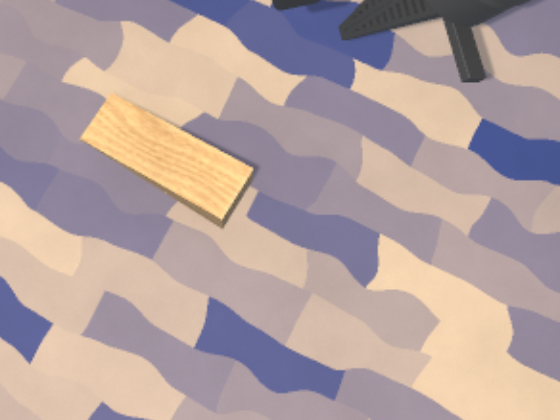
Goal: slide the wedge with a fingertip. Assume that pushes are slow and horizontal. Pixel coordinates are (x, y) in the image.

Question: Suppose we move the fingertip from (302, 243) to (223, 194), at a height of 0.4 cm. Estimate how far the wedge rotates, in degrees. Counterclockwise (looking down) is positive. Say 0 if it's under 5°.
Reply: 0
